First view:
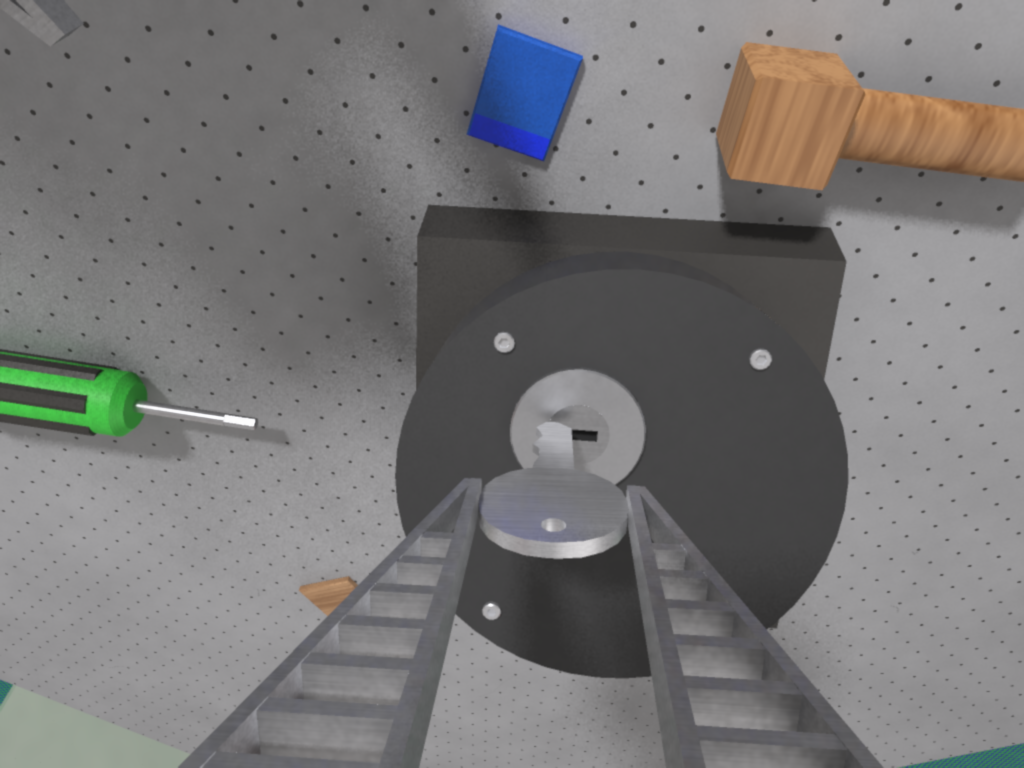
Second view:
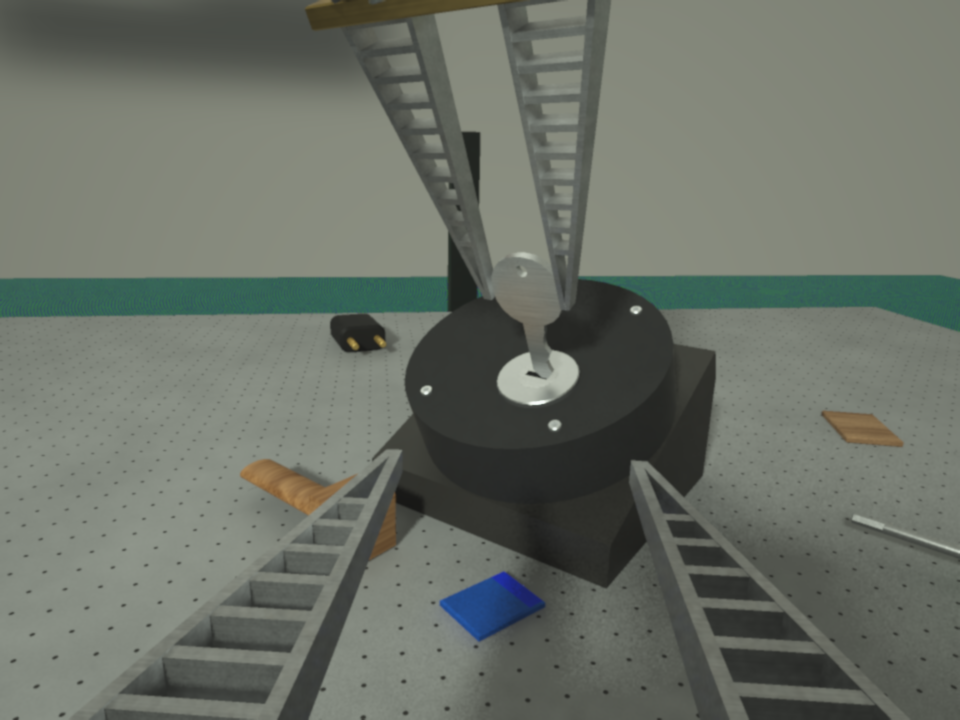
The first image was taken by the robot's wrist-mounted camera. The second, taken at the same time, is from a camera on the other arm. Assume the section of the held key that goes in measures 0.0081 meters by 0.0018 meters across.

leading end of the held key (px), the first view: (551, 426)
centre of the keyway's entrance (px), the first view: (577, 435)
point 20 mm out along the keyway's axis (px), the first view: (578, 473)
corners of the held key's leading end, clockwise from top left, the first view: (546, 421), (557, 422), (557, 430), (546, 429)
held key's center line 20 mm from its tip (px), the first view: (552, 468)
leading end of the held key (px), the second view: (546, 376)
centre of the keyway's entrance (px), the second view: (537, 375)
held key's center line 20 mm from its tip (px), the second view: (536, 329)
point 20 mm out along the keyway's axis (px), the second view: (527, 330)
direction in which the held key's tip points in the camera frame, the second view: [0.22, 0.80, 0.55]
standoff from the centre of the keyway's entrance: 3.2 mm
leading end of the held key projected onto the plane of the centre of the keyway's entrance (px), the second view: (547, 383)
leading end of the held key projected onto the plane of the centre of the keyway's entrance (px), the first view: (552, 420)
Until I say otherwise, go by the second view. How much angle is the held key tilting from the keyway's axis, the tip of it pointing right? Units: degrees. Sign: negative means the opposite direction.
0
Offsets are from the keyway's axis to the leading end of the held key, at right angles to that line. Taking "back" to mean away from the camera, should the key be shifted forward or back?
back
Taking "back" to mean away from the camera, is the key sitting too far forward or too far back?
too far forward
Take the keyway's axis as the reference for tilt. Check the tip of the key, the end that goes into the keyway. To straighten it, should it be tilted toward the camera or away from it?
Away from it
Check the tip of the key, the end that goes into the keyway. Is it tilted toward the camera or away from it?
Toward the camera
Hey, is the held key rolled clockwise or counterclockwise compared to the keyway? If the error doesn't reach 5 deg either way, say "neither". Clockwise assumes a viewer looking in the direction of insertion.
neither
